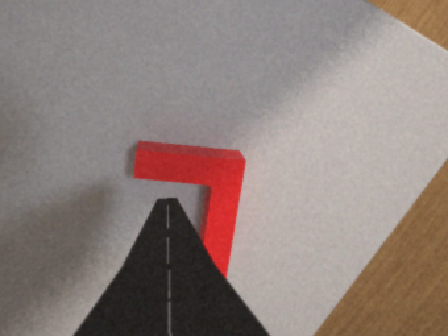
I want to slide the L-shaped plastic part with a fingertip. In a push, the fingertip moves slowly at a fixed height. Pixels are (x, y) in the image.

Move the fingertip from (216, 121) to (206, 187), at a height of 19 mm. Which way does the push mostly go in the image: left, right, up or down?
down

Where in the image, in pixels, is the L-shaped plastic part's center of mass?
(203, 195)

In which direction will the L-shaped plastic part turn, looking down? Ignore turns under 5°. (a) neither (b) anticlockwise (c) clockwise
a
